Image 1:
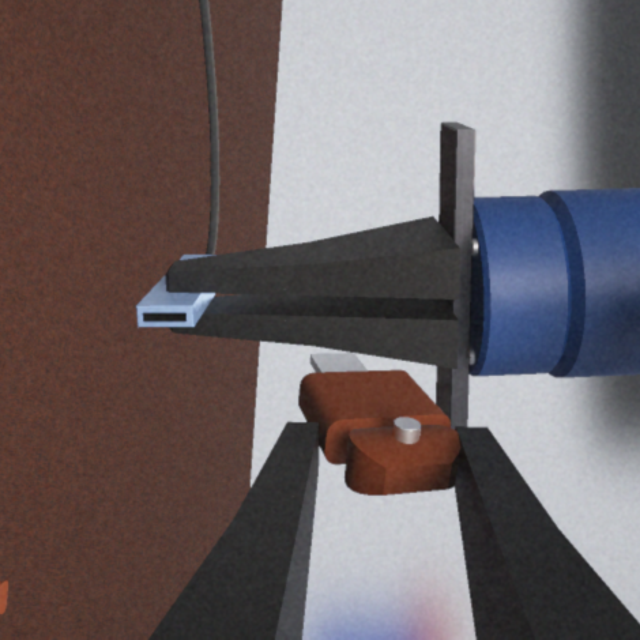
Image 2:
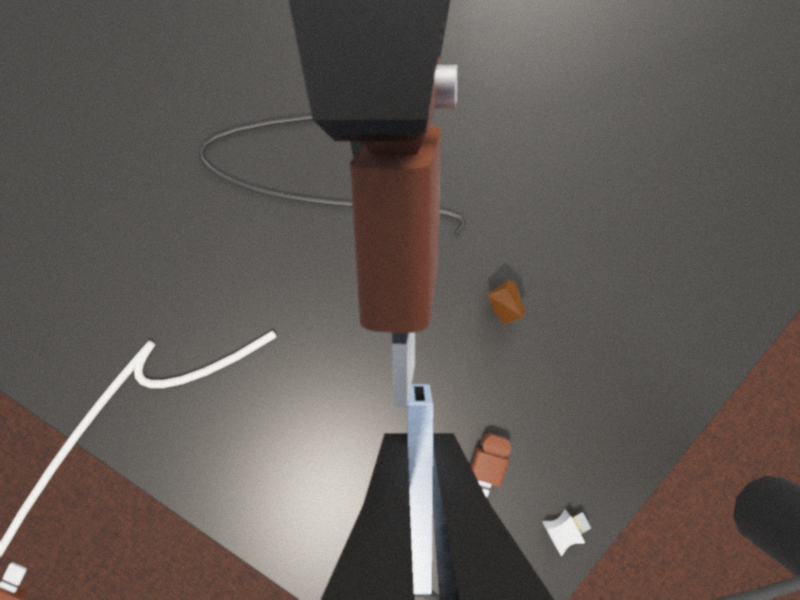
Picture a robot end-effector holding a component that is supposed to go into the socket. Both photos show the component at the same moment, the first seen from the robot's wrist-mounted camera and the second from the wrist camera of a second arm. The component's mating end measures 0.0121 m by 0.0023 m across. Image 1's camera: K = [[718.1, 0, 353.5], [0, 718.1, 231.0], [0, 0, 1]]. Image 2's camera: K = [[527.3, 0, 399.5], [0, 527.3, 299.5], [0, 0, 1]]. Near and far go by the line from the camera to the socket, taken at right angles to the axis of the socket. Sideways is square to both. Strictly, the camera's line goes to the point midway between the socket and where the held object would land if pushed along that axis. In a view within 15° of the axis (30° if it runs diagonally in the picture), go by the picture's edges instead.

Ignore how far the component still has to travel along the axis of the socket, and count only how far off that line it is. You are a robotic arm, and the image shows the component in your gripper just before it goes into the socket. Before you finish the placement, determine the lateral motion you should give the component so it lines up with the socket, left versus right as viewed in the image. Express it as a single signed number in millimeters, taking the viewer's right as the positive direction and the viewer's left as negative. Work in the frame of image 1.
-45.8 mm
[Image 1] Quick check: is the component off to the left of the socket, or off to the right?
It's off to the right.
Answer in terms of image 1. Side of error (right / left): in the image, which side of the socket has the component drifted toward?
Right
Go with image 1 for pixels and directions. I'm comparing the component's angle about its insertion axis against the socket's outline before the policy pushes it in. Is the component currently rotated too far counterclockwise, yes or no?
No.
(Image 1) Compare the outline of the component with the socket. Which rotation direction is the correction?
Counterclockwise
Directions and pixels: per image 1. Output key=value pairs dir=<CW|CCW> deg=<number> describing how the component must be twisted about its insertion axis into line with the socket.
dir=CCW deg=7
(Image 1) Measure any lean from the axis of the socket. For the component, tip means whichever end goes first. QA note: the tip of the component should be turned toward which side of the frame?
Right
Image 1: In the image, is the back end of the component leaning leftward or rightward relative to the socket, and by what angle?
Rightward, 18°
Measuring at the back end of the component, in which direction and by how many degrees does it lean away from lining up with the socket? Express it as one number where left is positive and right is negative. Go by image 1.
-18°
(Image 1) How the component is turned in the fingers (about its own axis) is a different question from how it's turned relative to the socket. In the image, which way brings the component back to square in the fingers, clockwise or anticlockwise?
anticlockwise
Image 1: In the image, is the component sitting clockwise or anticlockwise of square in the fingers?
clockwise
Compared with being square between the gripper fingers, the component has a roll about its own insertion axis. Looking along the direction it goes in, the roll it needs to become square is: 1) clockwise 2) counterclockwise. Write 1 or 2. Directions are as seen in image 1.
2
